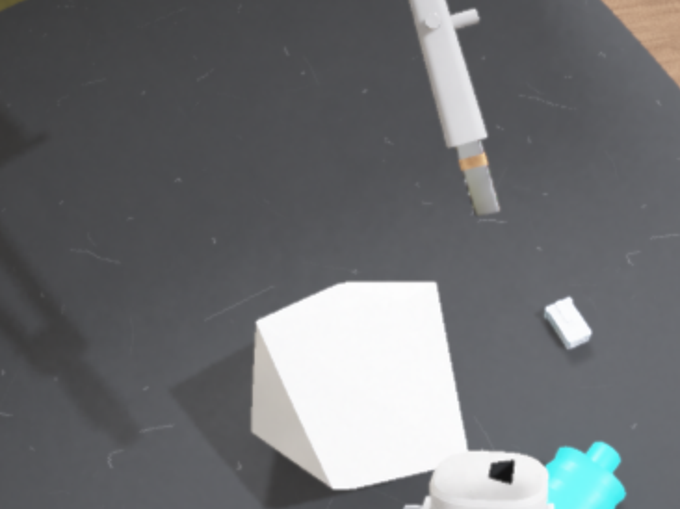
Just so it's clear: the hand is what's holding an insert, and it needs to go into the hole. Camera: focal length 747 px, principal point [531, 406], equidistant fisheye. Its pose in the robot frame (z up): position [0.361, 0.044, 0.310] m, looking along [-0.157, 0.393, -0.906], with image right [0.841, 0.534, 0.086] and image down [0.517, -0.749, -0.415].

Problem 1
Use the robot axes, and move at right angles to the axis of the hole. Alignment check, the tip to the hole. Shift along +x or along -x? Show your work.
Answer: Move right ≈ 4.4 mm, along [0.85, 0.53, 0.02]
Move to the far side ≈ -0.2 mm, along [-0.35, 0.60, -0.72]
x: 4.4 × 0.85 + -0.2 × -0.35 = 3.8 mm
Answer: +x
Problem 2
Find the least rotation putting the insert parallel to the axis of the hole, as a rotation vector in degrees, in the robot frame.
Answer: [-9, 9, -13]
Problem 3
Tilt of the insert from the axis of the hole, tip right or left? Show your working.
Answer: Tip at [487, 211]
30 mm back along its center line: [440, 47]
If it were straight, that would be at [494, 41]
The difference has a component of 53.4 px left
At about 5.87 px/mm, that's 53.4 / 5.87 = 9.1 mm
Its tail end leans asin(9.1 / 30) = 18° that way, so its tip points right
Answer: Right
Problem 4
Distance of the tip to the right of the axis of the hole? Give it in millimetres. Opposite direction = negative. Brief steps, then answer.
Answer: Tip at [487, 211], hole at [501, 470]
Gap along the axis ≈ 48.9 mm
Pushed straight in, it lands at [478, 469]
Its miss has a component of 22.8 px left
Scale that way ≈ 5.2 px/mm
Offset = 22.8 / 5.2 = 4.4 mm
Answer: -4.4
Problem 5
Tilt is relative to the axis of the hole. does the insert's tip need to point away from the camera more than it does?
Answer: no
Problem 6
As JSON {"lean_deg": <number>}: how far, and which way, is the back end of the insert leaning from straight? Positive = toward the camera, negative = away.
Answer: {"lean_deg": 3}
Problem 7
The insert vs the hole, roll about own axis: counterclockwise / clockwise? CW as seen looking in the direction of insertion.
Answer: Counterclockwise
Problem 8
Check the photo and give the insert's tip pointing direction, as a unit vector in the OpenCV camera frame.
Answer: [0.25, 0.89, 0.38]
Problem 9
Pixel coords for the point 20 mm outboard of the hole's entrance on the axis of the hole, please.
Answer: [505, 370]
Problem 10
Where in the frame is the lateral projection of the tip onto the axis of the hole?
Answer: [512, 212]
